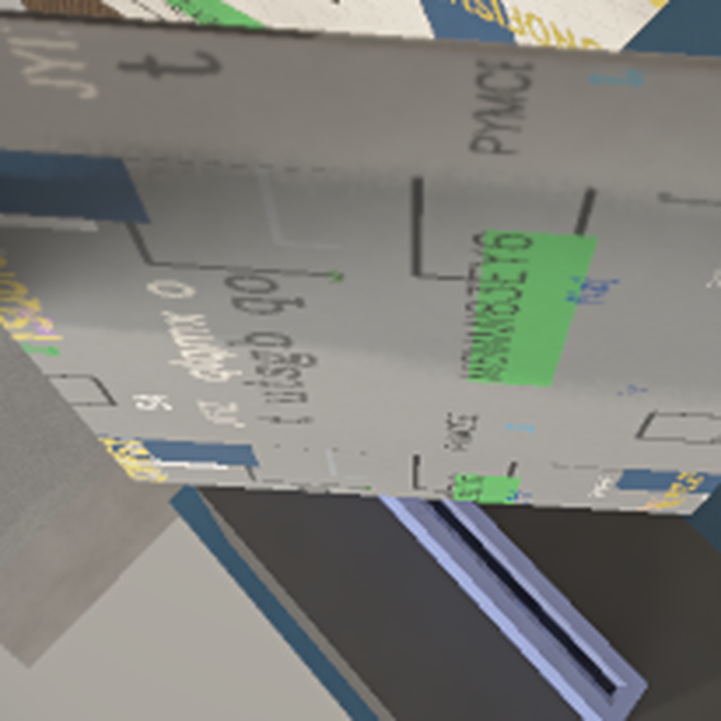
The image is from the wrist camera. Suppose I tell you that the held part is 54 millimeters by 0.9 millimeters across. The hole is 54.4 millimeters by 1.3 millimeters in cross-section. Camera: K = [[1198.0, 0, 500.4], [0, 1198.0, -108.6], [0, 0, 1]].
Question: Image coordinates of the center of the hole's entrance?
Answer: (444,510)
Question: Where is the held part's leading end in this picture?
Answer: (414,492)
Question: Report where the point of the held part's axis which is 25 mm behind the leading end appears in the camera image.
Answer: (414,427)
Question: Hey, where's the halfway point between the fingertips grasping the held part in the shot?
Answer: (416,240)
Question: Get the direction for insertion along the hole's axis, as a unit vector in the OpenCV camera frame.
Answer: [-0.09, 0.58, 0.81]
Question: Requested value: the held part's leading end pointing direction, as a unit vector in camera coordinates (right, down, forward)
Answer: [-0.06, 0.61, 0.79]
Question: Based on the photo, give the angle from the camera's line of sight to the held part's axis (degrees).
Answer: 11
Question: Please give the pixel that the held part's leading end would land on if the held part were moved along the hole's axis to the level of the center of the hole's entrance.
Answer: (404,543)
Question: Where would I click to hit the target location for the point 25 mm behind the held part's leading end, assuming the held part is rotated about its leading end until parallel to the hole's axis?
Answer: (425,437)
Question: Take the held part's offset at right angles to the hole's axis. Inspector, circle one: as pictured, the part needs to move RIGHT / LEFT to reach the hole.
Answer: Right
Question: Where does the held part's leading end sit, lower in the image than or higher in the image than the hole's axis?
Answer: lower
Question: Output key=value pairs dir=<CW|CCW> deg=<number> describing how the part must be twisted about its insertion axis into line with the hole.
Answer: dir=CW deg=40
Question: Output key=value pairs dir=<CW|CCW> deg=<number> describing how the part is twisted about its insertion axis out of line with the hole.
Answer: dir=CCW deg=40
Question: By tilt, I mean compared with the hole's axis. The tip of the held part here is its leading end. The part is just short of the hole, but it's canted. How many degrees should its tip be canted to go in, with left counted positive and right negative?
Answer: +2°
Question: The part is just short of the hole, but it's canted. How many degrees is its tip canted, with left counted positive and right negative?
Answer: -2°
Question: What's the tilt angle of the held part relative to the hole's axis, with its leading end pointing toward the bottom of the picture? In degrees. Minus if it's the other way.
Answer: 2
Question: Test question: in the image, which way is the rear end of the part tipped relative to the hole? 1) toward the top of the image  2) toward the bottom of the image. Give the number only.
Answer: 1
